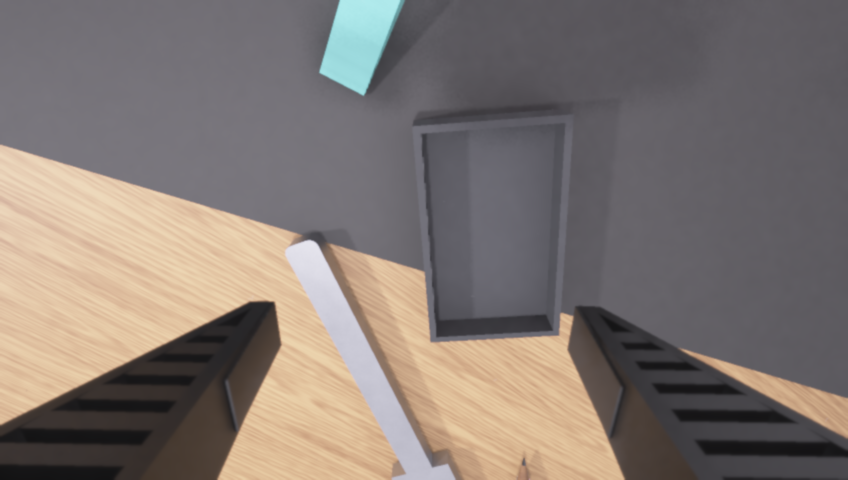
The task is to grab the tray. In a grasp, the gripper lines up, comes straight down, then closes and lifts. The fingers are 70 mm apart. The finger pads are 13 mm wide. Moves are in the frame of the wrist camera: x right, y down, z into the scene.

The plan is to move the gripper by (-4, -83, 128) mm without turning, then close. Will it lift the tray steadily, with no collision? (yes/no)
no

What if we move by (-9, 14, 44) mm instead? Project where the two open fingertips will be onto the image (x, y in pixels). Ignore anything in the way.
(294, 340) and (498, 343)

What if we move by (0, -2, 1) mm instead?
(280, 314) and (569, 319)

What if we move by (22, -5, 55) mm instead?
(389, 280) and (579, 283)

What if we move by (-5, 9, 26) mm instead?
(291, 337) and (524, 341)

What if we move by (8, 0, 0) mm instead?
(313, 323) and (605, 328)

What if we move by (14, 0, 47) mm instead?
(365, 297) and (565, 300)

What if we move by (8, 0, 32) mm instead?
(339, 303) and (562, 307)

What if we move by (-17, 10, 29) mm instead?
(256, 337) and (482, 341)
